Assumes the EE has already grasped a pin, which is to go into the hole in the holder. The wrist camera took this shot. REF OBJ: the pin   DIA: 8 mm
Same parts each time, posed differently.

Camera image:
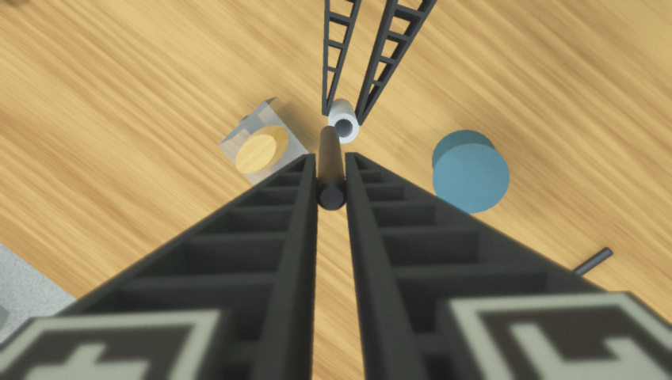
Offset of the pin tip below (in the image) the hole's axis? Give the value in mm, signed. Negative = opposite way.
0
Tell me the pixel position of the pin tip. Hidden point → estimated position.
(329, 134)
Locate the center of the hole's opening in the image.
(343, 128)
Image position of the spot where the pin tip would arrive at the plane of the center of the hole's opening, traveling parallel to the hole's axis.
(329, 128)

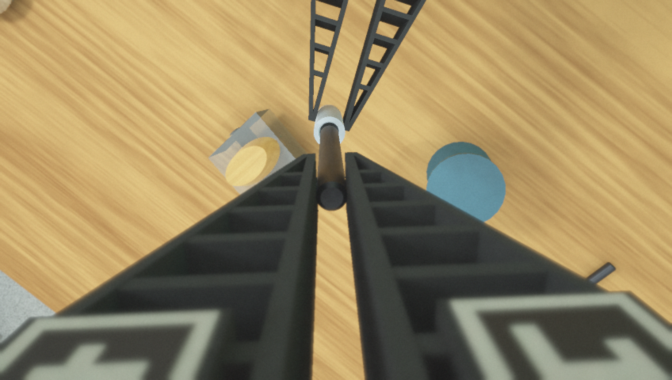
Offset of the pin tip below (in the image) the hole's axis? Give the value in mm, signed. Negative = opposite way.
0
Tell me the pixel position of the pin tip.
(329, 134)
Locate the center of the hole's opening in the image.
(329, 132)
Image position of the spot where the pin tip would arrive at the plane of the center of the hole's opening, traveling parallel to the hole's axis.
(329, 132)

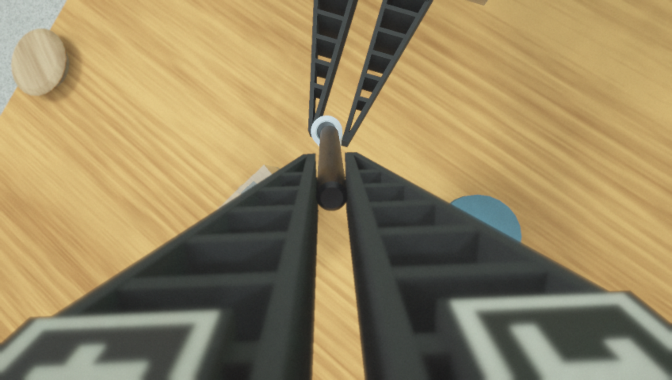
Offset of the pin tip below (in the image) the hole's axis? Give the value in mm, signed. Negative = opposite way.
2
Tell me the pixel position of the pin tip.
(329, 134)
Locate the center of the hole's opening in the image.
(326, 131)
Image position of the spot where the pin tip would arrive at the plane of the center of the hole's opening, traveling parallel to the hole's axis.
(329, 135)

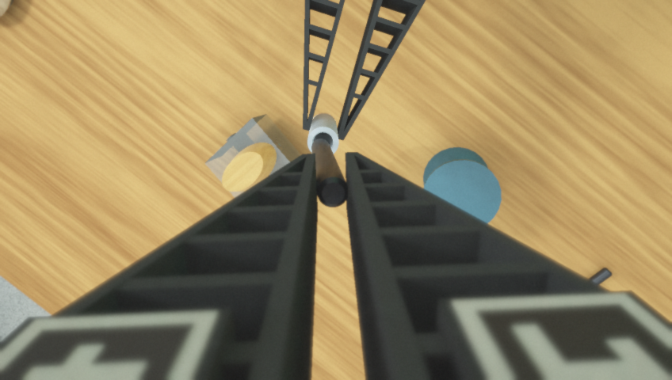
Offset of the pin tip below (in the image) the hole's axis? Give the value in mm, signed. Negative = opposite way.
2
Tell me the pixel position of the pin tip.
(320, 147)
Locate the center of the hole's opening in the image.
(323, 142)
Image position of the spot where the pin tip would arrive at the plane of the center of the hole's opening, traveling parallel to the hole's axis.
(320, 145)

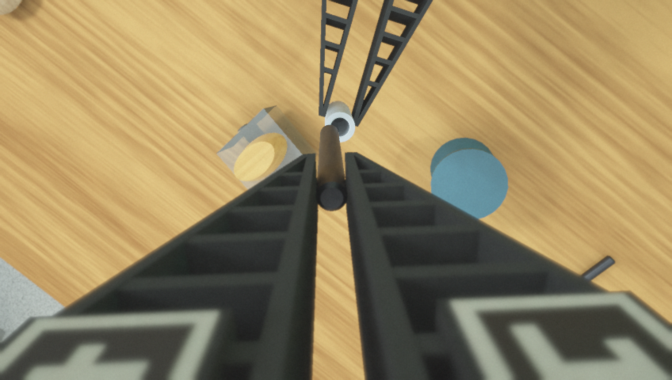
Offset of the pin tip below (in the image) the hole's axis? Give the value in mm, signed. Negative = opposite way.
0
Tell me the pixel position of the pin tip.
(329, 133)
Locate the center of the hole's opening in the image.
(339, 127)
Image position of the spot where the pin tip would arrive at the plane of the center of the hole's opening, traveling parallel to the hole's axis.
(329, 128)

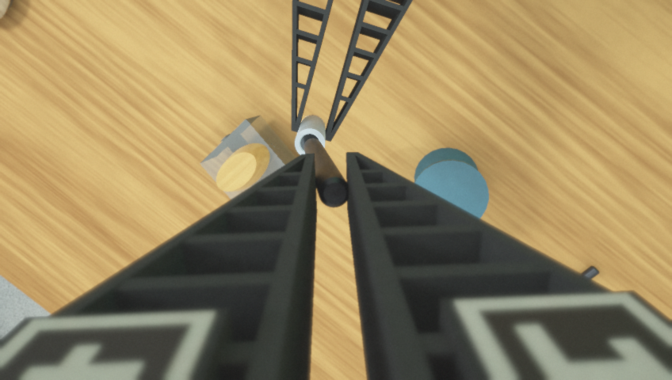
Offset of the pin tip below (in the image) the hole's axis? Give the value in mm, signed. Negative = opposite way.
-1
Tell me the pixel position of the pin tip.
(312, 147)
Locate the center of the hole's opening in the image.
(309, 143)
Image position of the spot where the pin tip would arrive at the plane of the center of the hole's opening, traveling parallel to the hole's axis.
(313, 142)
